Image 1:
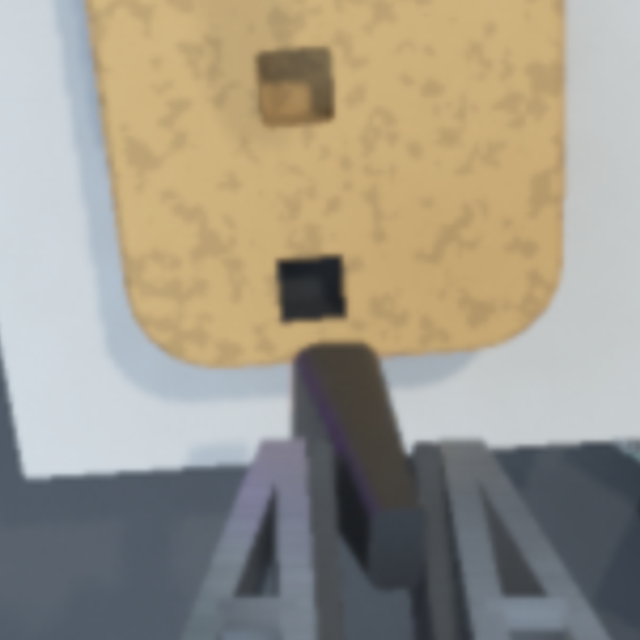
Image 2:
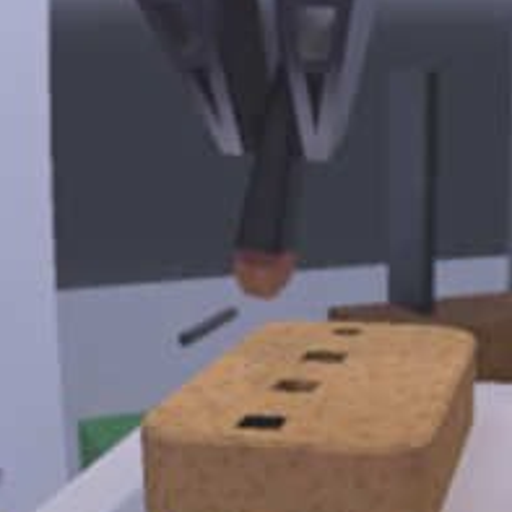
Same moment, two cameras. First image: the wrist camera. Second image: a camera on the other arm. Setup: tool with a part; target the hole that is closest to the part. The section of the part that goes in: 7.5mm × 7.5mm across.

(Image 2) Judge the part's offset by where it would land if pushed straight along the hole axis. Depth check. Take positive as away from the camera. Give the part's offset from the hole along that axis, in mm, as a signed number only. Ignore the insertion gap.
-3

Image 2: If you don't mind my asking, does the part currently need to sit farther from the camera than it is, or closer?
farther

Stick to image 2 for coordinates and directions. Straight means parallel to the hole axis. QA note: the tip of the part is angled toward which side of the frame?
Left
